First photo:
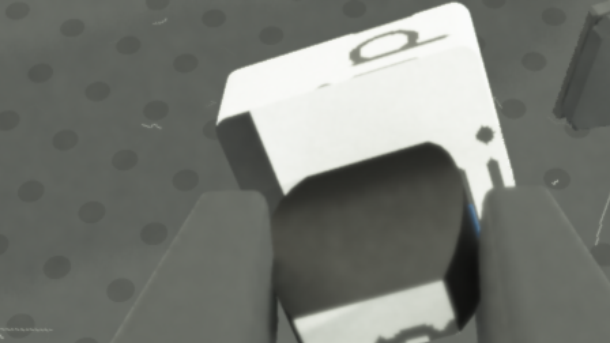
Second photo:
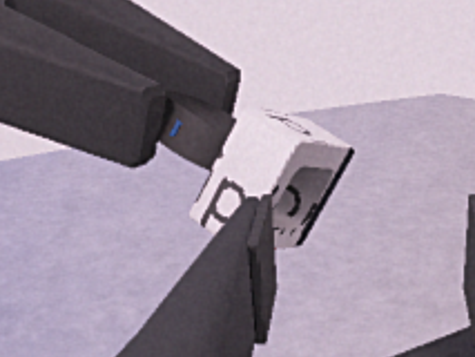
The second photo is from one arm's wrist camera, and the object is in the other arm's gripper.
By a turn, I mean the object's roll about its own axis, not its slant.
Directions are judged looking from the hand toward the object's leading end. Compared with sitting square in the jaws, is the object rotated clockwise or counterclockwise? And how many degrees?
Counterclockwise, 16.7°
